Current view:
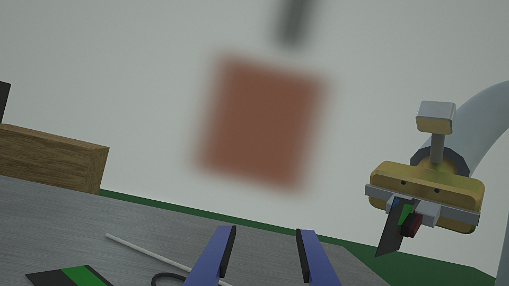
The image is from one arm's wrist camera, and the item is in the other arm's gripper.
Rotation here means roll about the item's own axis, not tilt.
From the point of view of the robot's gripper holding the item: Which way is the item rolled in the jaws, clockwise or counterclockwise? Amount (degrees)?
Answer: counterclockwise, 4°
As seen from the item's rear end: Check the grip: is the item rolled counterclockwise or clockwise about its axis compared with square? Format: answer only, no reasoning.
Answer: counterclockwise
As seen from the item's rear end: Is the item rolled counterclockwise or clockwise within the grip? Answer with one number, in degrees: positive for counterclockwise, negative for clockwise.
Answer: 4
